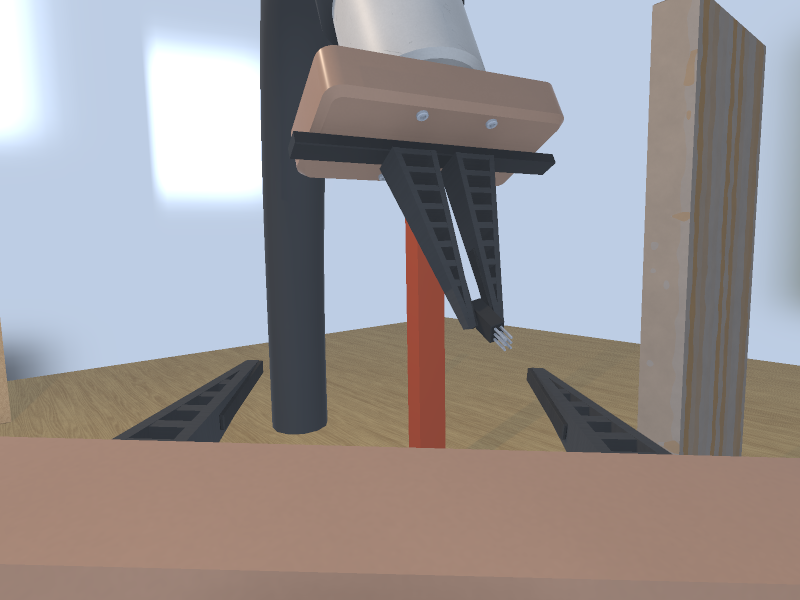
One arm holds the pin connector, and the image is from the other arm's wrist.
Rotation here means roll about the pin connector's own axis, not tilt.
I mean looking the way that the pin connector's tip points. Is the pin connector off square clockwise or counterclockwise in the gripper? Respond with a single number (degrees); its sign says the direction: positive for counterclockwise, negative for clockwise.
-15.5
